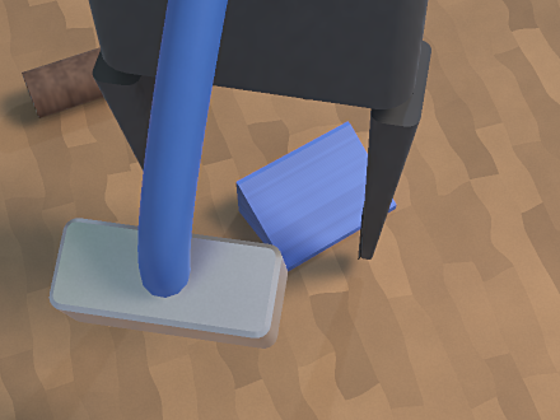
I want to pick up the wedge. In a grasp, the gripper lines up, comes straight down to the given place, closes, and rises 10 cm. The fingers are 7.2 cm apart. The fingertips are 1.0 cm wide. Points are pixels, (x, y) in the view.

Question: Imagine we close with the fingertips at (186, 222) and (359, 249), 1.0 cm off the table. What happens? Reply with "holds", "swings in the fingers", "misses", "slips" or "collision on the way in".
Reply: slips
